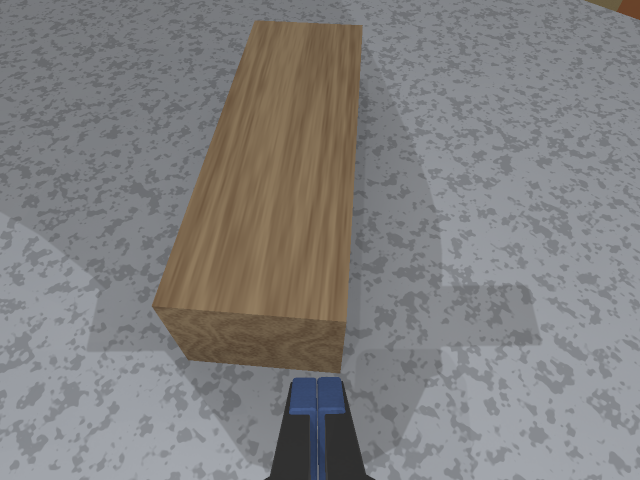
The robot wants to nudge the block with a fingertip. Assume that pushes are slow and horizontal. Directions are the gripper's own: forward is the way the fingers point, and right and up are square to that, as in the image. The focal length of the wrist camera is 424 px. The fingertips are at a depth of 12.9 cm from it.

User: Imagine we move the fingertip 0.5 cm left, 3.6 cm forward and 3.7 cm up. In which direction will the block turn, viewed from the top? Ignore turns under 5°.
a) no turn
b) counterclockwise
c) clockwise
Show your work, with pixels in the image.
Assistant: The push goes from (317, 409) to (301, 267).
In the image, it goes mostly up.
The center of mass is at (289, 165).
The push's line passes through the center of mass.
Pushing up, through the center of mass, slides it with almost no turn.
Answer: a

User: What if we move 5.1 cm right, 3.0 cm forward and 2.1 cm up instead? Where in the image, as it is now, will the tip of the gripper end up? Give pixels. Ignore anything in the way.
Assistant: (456, 309)
